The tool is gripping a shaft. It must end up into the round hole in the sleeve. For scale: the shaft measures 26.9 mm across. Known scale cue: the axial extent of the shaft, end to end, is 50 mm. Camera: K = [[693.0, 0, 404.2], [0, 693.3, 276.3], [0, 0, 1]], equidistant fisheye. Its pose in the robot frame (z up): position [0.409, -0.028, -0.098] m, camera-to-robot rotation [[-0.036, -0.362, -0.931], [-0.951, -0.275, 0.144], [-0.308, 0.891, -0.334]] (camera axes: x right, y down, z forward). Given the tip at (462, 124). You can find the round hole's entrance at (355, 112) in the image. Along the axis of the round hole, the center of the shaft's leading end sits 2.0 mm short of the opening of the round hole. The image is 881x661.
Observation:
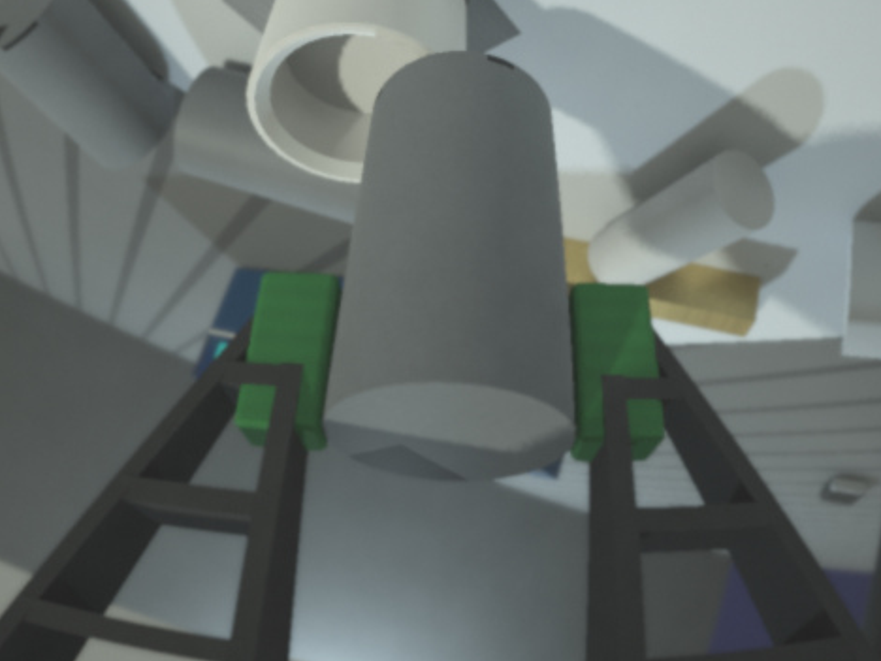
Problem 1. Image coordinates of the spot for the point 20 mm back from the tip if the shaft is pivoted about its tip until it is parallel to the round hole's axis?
(461, 231)
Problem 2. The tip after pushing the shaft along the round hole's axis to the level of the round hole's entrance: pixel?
(462, 114)
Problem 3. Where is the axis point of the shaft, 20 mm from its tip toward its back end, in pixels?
(458, 226)
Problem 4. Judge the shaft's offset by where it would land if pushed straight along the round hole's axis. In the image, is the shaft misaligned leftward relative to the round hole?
No
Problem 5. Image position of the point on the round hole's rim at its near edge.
(355, 42)
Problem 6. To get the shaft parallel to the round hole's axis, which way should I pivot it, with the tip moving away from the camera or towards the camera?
towards
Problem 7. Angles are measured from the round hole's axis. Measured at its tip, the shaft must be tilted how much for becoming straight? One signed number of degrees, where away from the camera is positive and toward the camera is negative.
-3°
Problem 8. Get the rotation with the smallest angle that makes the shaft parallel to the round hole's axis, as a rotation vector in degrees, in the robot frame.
[1, -3, -1]
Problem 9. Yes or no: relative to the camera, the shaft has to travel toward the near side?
No
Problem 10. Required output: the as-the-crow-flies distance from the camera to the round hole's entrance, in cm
10.6 cm
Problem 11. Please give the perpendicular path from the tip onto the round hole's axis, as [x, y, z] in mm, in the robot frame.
[-0.1, 15.7, 4.2]
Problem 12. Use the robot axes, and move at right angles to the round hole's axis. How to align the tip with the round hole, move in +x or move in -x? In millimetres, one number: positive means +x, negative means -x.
-0.1
